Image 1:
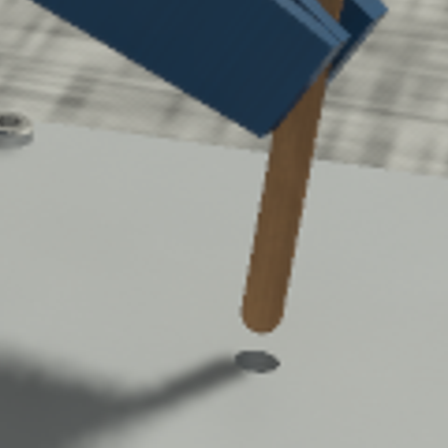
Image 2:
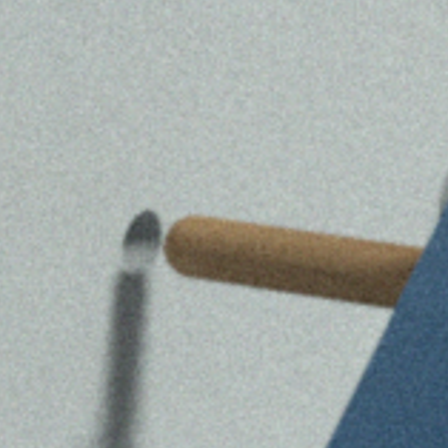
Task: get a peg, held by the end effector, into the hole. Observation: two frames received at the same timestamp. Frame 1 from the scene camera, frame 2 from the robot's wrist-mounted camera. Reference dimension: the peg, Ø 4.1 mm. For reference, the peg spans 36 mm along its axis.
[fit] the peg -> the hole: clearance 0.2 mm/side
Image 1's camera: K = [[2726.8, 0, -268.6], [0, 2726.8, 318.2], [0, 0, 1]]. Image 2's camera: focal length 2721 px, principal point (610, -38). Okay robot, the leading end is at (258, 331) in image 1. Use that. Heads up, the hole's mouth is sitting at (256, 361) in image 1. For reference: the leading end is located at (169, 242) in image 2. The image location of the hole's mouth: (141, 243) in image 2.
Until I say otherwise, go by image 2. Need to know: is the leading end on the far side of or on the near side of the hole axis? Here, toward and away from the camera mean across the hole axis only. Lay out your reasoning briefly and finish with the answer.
Image 2: leading end at (169, 242), hole at (141, 243)
Image 1: leading end at (258, 331), hole at (256, 361)
Let g be the gap along the axis, d the offset away from image 2's camera, and s the offset downward in image 2
s ≈ -0.5 mm
In image 2 it looks 1.7 mm out along the axis: 0.84 g + 0.54 d = 1.7
In image 1 it looks 3.0 mm out along the axis: 0.87 g - 0.41 d - 0.26 s = 3.0
Solving: g = 2.8 mm, d = -1.1 mm
Answer: Near side
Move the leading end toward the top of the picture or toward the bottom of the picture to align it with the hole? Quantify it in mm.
Down, 0.5 mm
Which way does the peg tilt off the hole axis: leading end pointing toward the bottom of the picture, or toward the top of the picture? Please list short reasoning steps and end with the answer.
Leading end at (169, 242)
10 mm back along its center line: (298, 262)
If it were straight, that would be at (299, 276)
The difference has a component of 13.2 px toward the top of the picture
At about 15.91 px/mm, that's 13.2 / 15.91 = 0.8 mm
Its back end leans asin(0.8 / 10) = 5° that way, so its leading end points toward the bottom of the picture
Answer: Down
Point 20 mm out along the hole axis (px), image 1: (280, 178)
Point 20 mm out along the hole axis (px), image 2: (403, 310)
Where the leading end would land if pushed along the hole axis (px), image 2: (135, 233)
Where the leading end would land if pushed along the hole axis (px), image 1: (255, 355)
